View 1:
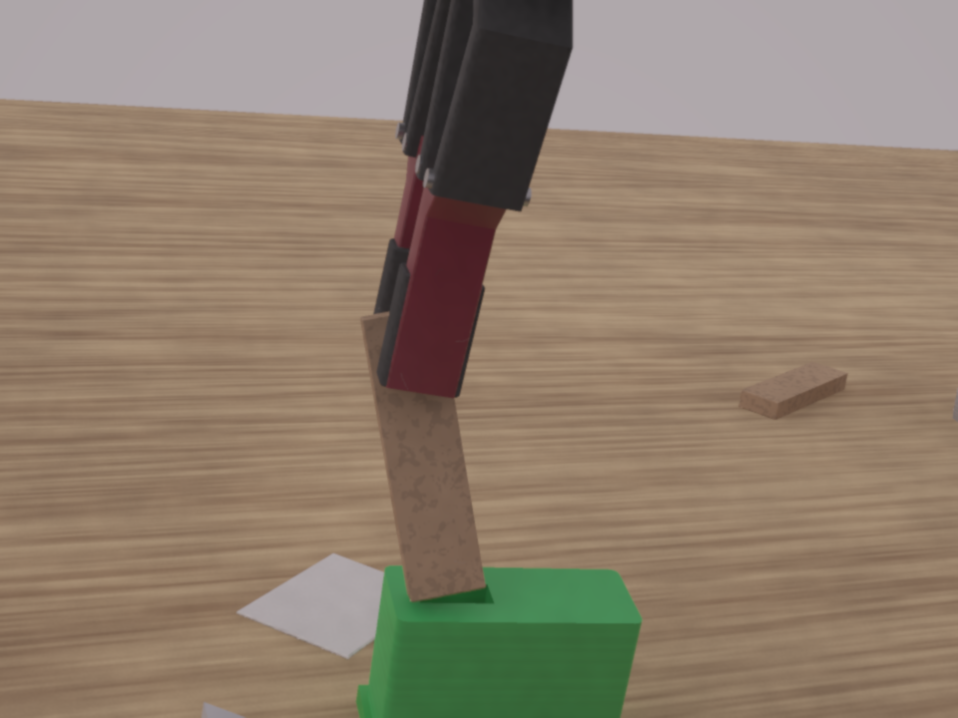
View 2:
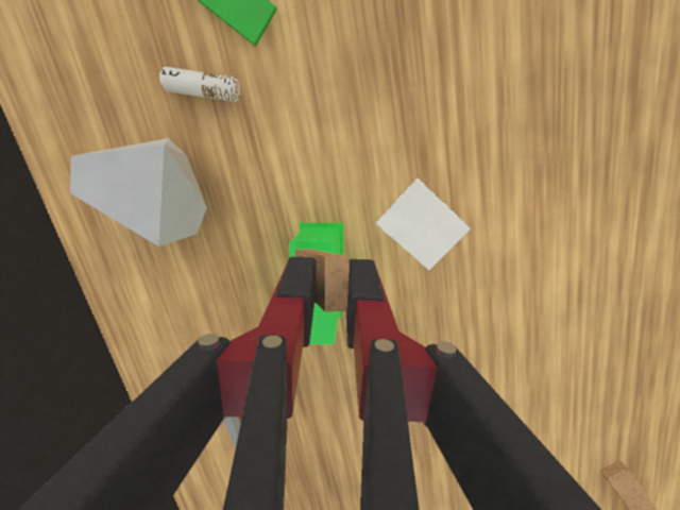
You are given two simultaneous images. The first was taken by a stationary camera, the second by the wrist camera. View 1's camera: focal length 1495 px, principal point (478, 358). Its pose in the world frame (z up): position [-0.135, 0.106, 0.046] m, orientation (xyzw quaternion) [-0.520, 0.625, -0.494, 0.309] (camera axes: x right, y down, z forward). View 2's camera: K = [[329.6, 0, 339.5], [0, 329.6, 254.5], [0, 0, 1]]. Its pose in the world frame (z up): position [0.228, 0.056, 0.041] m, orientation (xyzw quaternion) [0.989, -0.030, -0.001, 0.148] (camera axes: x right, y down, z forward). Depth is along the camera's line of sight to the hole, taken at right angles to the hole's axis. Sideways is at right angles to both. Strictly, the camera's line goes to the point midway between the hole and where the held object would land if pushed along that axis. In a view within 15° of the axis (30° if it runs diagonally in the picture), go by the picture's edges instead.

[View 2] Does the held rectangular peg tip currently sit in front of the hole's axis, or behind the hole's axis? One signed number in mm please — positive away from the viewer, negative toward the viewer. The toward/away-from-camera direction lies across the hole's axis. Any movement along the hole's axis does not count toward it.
-1.1
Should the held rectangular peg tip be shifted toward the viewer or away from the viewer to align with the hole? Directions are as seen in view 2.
away
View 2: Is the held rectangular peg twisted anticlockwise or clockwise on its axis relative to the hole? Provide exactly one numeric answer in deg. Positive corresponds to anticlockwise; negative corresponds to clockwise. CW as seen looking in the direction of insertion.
-2
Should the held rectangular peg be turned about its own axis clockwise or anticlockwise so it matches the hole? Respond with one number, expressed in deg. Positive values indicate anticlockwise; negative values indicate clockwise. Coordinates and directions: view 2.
+2
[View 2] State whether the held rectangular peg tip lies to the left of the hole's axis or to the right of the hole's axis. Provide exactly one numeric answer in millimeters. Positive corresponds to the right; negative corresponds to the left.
-5.9
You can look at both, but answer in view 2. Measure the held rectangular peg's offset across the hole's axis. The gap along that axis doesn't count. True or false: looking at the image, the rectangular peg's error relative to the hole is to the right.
False
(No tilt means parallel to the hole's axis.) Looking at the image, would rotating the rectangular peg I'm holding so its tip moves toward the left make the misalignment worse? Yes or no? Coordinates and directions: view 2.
Yes
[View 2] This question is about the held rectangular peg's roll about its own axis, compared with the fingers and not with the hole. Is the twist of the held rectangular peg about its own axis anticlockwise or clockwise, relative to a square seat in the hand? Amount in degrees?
anticlockwise, 2°
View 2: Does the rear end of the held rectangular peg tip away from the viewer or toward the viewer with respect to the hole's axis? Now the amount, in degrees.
toward, 22°
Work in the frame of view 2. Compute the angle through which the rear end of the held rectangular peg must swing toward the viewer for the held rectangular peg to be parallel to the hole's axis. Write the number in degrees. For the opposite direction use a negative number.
-22
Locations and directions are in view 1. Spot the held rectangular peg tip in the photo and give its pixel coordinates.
(446, 591)
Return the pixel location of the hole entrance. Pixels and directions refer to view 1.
(454, 593)
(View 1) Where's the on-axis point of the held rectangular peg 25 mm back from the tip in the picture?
(431, 500)
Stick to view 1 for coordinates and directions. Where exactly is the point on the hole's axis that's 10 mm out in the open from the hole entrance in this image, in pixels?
(459, 562)
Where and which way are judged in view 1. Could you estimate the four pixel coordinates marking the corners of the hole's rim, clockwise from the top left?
(414, 583), (487, 584), (494, 603), (420, 602)
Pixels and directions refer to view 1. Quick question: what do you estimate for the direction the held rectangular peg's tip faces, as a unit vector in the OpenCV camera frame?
[0.16, 0.98, 0.11]
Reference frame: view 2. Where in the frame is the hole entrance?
(312, 270)
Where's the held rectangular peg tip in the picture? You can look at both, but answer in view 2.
(302, 266)
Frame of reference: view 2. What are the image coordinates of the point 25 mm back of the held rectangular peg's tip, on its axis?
(310, 270)
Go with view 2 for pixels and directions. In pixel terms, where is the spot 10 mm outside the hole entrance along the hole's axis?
(309, 276)
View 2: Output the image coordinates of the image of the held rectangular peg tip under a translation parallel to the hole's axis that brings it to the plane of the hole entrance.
(304, 264)
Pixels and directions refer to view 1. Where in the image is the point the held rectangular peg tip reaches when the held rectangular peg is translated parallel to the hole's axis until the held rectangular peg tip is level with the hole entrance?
(444, 603)
